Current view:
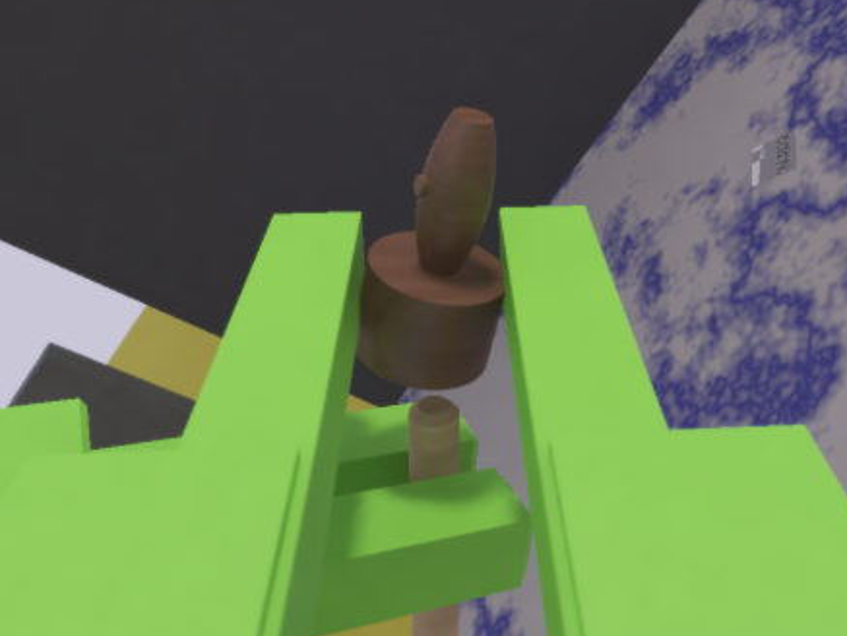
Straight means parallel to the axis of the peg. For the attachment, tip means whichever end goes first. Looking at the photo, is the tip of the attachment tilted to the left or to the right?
To the left.
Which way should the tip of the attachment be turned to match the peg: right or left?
Right
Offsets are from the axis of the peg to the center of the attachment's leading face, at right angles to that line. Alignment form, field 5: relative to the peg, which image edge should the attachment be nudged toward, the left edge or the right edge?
Right edge
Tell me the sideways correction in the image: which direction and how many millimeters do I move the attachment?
Right, 1.8 mm
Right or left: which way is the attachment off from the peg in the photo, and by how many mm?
Left, 1.8 mm
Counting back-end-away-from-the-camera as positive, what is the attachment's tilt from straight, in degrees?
-3.8 degrees
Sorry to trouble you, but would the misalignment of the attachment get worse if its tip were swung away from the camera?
Yes
